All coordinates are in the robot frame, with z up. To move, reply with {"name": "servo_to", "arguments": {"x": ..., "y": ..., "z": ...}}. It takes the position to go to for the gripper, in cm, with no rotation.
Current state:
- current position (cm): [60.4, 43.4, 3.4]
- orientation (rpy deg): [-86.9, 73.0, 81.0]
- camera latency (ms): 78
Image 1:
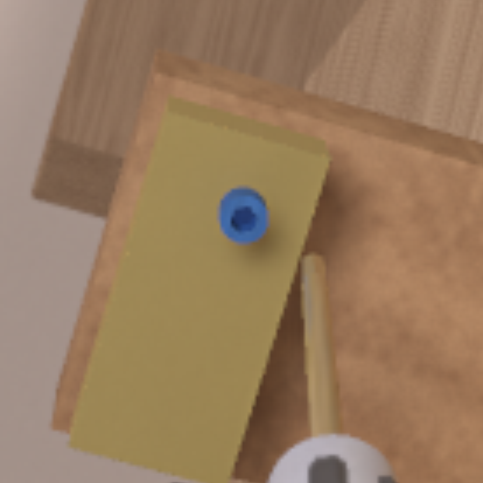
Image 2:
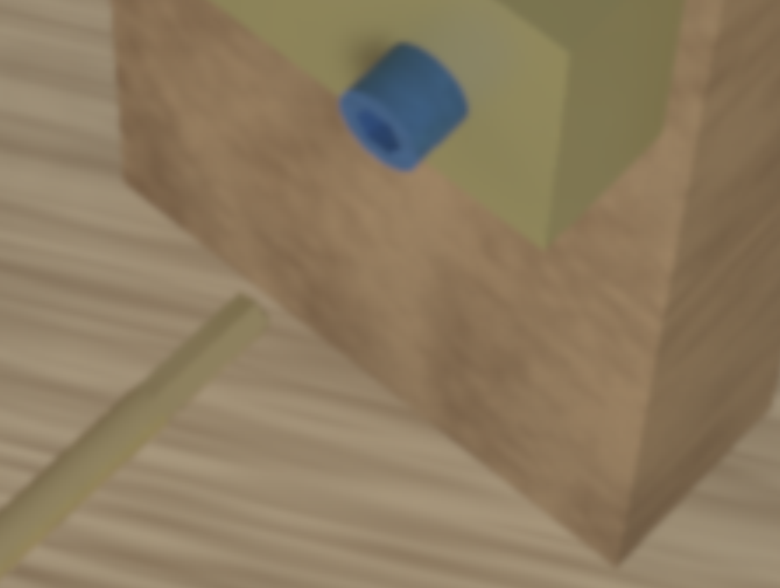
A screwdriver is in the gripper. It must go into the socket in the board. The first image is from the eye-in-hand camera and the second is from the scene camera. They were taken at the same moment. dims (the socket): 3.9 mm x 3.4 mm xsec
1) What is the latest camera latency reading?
78 ms

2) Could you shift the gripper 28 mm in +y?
{"name": "servo_to", "arguments": {"x": 60.4, "y": 46.2, "z": 3.4}}
